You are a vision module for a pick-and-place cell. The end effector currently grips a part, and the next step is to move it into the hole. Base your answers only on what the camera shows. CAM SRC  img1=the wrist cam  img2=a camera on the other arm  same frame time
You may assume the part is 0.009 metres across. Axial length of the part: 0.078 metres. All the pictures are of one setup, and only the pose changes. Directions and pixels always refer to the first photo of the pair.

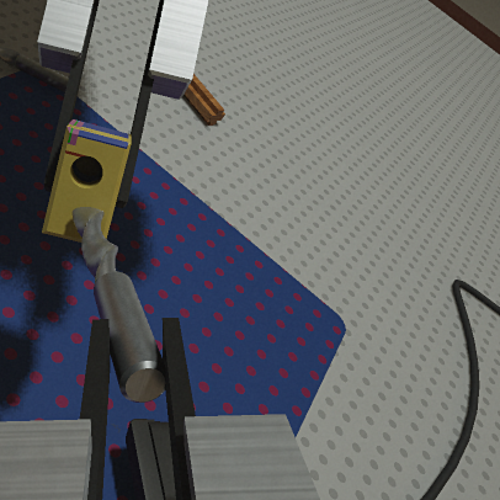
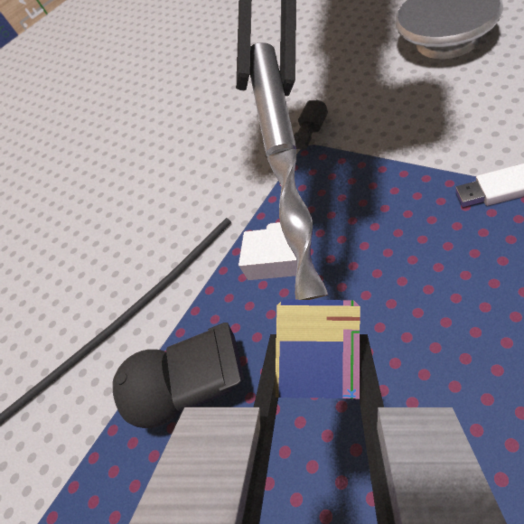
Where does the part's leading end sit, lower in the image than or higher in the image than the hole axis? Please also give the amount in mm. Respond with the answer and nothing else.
12 mm lower
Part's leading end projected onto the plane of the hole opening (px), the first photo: (87, 212)
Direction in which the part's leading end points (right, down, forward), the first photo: [-0.21, -0.39, 0.90]

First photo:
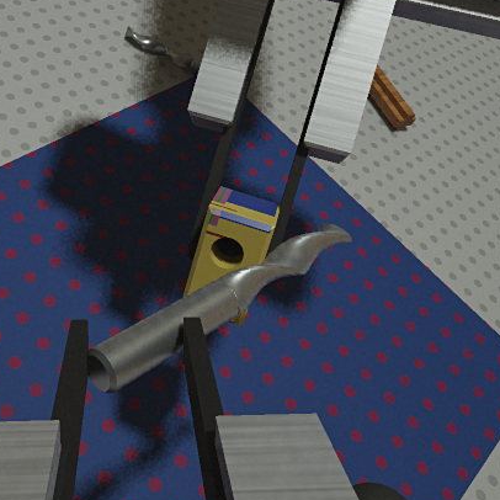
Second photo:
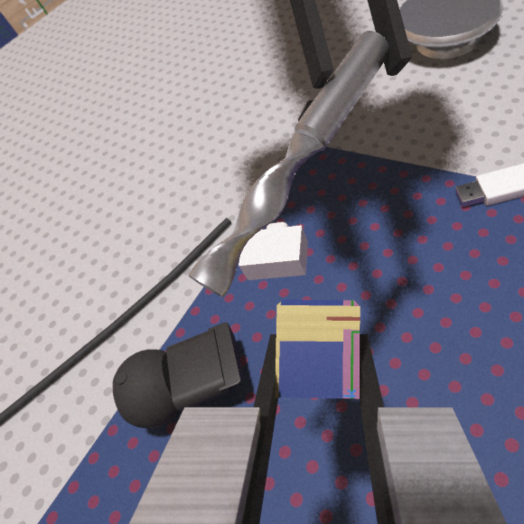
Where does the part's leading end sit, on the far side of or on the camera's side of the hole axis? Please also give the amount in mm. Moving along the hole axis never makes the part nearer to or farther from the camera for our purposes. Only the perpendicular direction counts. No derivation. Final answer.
13 mm to the camera's side
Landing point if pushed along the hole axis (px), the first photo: (336, 230)
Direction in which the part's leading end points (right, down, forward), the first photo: [0.73, -0.31, 0.61]

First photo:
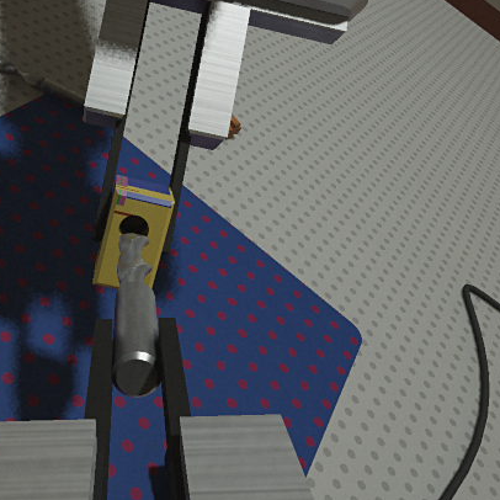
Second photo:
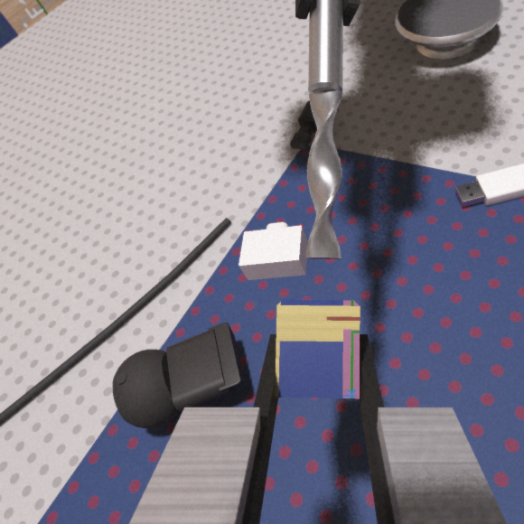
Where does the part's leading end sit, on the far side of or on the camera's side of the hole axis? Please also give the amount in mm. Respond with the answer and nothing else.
0 mm
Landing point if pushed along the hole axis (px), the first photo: (133, 229)
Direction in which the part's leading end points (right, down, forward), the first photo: [-0.02, -0.27, 0.96]

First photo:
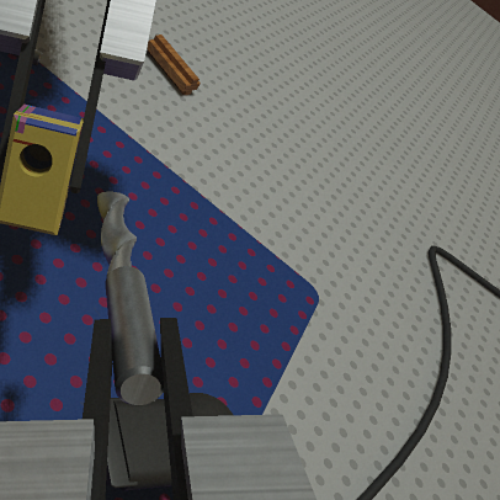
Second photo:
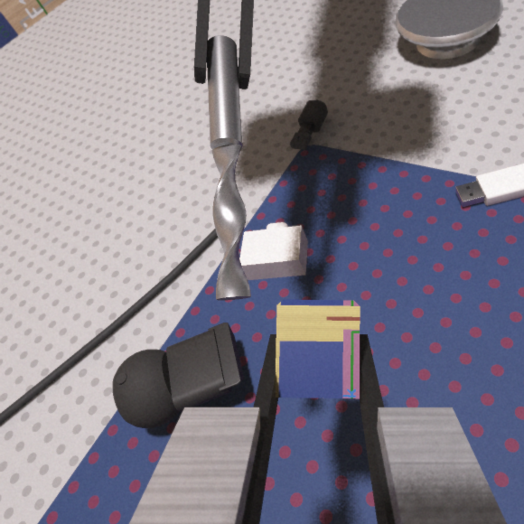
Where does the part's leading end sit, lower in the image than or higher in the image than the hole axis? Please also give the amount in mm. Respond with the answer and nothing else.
11 mm lower
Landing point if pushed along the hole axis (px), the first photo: (113, 197)
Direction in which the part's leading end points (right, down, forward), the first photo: [-0.11, -0.45, 0.89]
